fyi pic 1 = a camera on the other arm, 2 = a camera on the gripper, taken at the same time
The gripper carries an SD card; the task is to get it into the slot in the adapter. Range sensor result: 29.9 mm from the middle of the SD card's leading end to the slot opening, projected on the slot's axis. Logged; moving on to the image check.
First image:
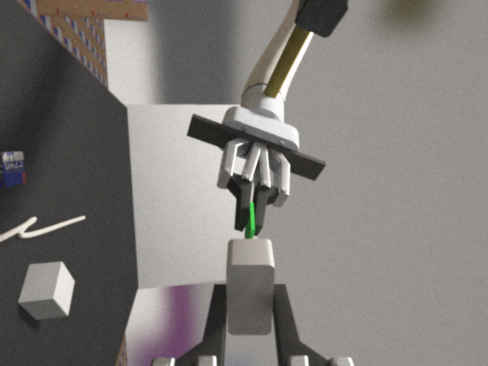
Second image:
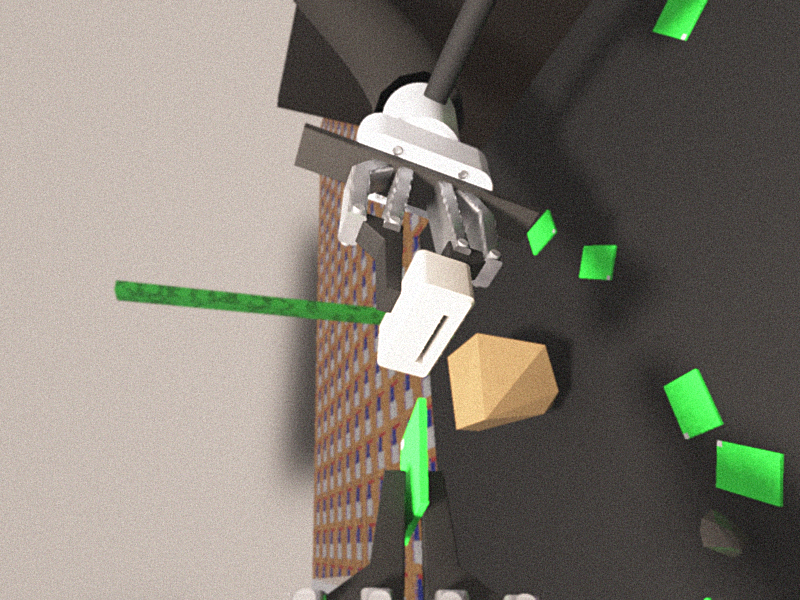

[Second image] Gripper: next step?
Roll the SD card 9 degrees clockwise, as seen from its back end. Move the SD card 7 mm right and 4 mm to the near side. Then guide it straight in.
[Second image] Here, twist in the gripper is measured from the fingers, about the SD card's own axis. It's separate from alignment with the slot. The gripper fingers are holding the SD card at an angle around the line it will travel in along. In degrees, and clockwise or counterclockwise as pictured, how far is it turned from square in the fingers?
12 degrees, clockwise
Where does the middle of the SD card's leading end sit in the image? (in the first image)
(249, 246)
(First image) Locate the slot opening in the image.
(241, 273)
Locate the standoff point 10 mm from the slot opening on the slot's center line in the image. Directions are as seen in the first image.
(241, 260)
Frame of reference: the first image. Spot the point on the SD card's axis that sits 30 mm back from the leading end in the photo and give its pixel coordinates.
(248, 218)
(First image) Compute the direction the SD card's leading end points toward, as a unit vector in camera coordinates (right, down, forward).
[0.00, 0.44, -0.90]
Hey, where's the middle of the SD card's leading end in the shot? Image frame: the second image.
(413, 421)
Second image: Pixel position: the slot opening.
(433, 341)
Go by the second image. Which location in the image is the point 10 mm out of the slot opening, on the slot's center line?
(433, 363)
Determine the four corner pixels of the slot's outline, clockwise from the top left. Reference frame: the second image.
(443, 315), (452, 317), (423, 364), (415, 362)
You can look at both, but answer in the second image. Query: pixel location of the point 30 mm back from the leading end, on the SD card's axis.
(412, 518)
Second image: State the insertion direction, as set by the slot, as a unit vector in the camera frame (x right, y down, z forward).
[0.02, -0.66, 0.75]
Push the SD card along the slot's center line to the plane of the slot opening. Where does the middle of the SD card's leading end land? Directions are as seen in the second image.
(413, 349)
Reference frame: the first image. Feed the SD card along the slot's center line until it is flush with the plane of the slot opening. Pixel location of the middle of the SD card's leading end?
(250, 283)
